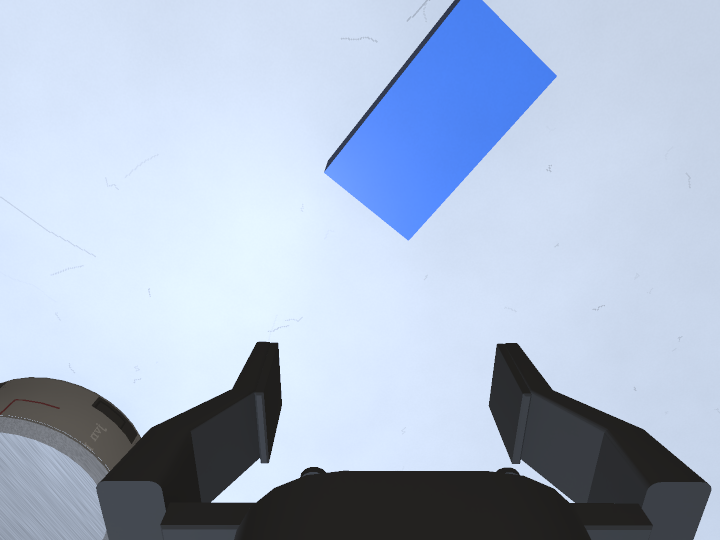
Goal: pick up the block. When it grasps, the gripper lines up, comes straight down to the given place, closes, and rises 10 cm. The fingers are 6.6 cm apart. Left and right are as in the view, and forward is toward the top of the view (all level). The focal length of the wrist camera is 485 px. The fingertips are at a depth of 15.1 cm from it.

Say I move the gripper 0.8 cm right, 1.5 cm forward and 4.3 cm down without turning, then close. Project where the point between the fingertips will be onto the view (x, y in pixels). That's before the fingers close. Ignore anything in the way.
[401, 277]

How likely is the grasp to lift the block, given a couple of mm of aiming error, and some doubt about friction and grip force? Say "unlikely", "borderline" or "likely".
unlikely
